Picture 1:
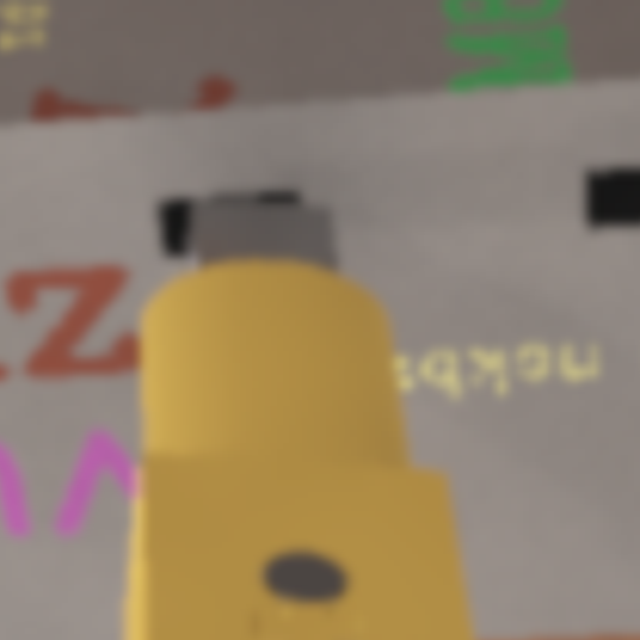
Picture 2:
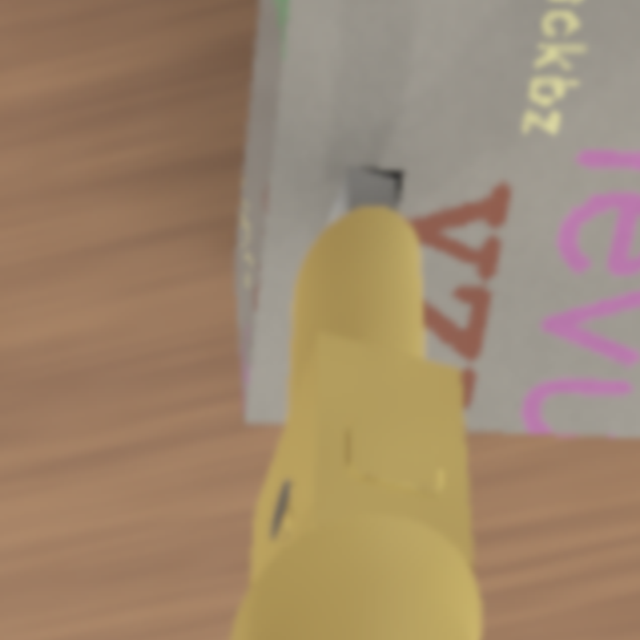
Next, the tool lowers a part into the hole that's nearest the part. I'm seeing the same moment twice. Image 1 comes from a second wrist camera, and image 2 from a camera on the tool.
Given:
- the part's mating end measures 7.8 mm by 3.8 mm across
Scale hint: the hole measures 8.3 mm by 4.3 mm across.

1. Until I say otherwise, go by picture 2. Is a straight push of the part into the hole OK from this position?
Not yet. Tilt the part's back end 4.3 deg to the right and 4.9 deg away from the viewer, pivoting on its tip. Roll it 11.0 deg anticlockwise, as seen from its back end. Shift the part 1.0 mm to the right and 2.1 mm away from the viewer. Then guide it straight in.

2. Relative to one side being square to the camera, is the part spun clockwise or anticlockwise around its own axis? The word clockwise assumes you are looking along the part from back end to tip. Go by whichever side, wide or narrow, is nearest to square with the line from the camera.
clockwise
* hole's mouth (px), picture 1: [230, 224]
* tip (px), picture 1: [258, 229]
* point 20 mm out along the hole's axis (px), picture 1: [222, 449]
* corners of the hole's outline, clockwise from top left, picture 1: [155, 199], [299, 189], [305, 249], [163, 258]
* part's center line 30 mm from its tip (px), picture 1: [284, 547]
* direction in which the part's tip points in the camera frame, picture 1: [0.00, -0.59, 0.81]
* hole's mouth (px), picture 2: [370, 215]
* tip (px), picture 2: [356, 214]
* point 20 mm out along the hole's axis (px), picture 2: [395, 375]
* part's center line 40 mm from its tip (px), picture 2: [354, 545]
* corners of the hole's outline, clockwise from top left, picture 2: [348, 167], [404, 170], [390, 260], [336, 258]
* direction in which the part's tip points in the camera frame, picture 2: [0.07, -0.56, 0.82]
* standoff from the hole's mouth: 2.6 mm
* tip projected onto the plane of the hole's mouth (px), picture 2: [353, 194]
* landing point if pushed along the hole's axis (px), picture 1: [258, 201]

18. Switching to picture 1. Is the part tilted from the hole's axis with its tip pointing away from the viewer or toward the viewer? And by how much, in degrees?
away, 5.8 deg
